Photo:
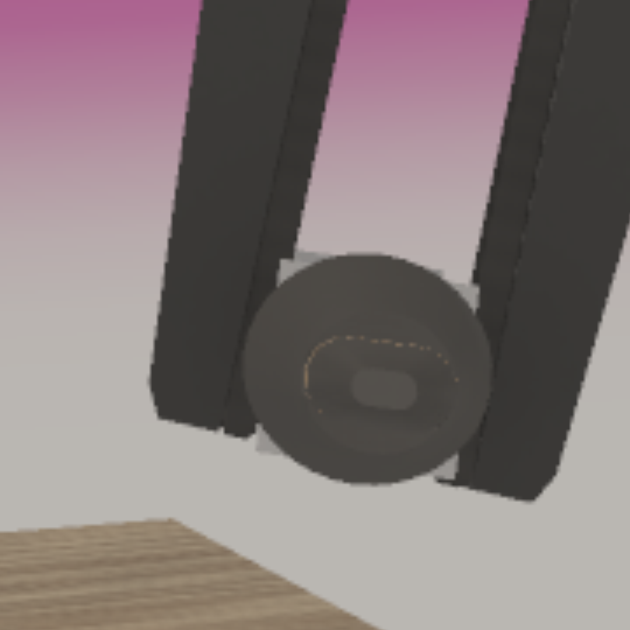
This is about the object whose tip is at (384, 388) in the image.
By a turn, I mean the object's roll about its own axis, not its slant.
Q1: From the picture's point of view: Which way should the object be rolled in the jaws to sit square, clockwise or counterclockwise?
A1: Clockwise

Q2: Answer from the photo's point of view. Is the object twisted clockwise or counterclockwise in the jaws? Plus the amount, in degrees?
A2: Counterclockwise, 5°
